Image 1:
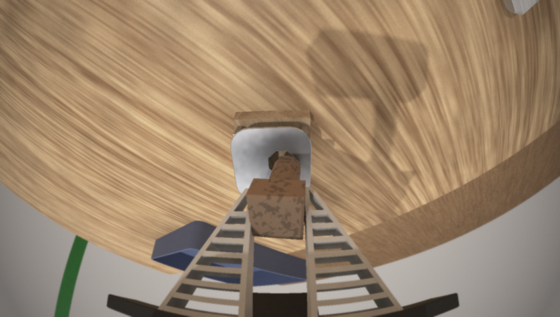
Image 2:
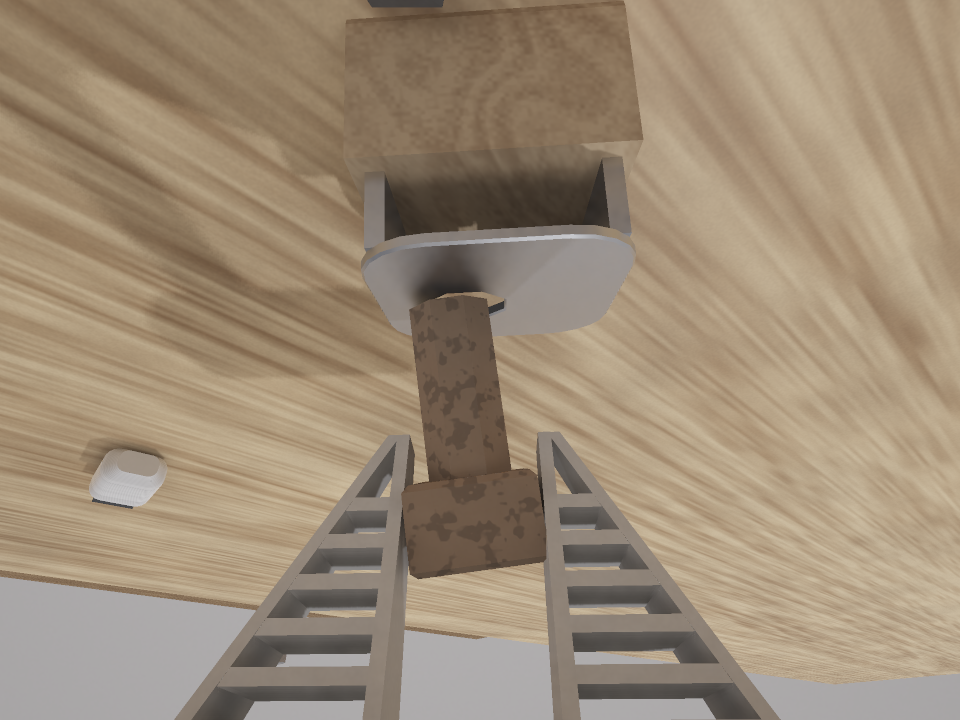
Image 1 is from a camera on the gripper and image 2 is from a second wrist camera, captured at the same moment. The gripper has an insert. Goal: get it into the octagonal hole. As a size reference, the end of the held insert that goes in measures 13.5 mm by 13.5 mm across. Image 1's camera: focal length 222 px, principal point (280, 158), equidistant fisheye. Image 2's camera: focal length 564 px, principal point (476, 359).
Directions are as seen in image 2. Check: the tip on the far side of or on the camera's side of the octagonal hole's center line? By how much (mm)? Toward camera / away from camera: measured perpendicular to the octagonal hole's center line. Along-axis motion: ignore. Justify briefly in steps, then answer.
Image 2: tip at (449, 308), octagonal hole at (466, 307)
Image 1: tip at (287, 167), octagonal hole at (281, 163)
Let g be the gap along the axis, d the offset away from image 2's camera, and s the offset to the right in image 2
s ≈ -3.1 mm
In image 2 it looks 0.1 mm out along the axis: 0.94 g + 0.34 d + 0.01 s = 0.1
In image 1 it looks 2.2 mm out along the axis: 0.49 g - 0.87 d + 0.04 s = 2.2
Solving: g = 0.9 mm, d = -2.2 mm
Answer: camera's side, 2.2 mm

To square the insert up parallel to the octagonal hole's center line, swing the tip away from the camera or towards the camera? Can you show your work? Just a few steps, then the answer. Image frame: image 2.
If it were straight, the insert would be seen about 70° from end-on
It's seen about 74° from end-on
Its tail end leans 74 - 70 = 4° away from the camera, so its tip points towards the camera
Answer: away

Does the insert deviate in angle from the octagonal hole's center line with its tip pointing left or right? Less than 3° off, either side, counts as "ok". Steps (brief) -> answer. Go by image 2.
Tip at (449, 308)
30 mm back along its center line: (471, 480)
If it were straight, that would be at (455, 481)
The difference has a component of 16.5 px right
At about 6.06 px/mm, that's 16.5 / 6.06 = 2.7 mm
Its tail end leans asin(2.7 / 30) = 5° that way, so its tip points left
Answer: left
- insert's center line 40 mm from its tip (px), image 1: (276, 215)
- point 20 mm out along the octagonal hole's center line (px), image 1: (280, 184)
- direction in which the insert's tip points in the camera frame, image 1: [0.13, -0.41, 0.90]
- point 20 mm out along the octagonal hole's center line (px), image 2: (471, 416)
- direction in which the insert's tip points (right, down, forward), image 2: [-0.13, -0.97, 0.19]
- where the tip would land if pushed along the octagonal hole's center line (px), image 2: (449, 303)
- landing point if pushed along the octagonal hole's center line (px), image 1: (287, 166)

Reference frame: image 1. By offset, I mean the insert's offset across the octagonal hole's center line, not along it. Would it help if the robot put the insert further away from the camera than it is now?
No
